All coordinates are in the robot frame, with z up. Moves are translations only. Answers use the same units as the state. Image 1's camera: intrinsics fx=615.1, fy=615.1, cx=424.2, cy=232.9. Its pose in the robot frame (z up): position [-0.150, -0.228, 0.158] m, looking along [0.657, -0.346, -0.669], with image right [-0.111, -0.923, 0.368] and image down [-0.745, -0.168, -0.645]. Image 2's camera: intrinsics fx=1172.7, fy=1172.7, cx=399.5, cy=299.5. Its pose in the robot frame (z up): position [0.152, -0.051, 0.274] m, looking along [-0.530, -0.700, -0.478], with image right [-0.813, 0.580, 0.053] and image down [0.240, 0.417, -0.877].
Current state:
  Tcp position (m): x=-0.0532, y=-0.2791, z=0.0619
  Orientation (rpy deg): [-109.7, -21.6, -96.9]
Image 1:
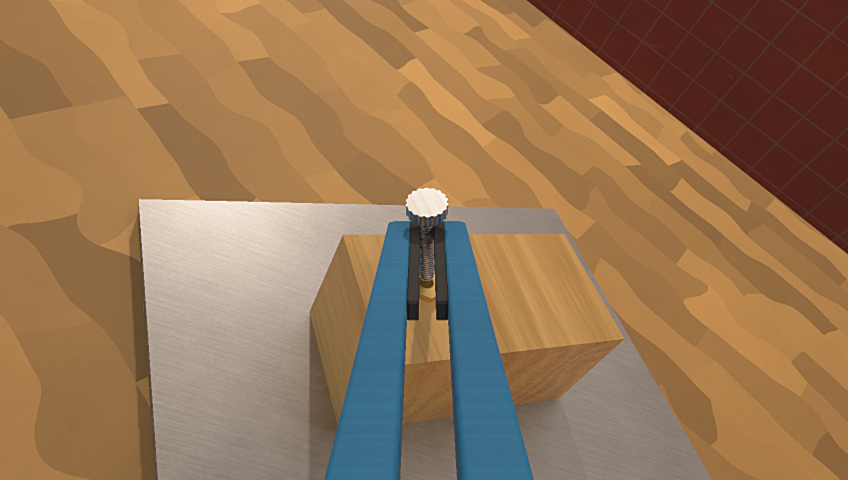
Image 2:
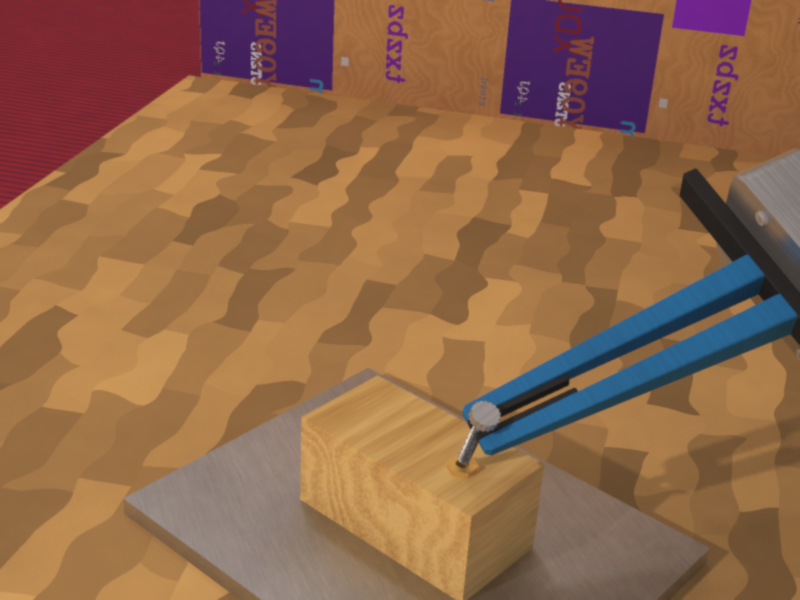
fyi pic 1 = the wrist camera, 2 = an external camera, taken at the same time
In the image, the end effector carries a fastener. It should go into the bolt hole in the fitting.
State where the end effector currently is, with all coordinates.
x=-0.0532, y=-0.2791, z=0.0619
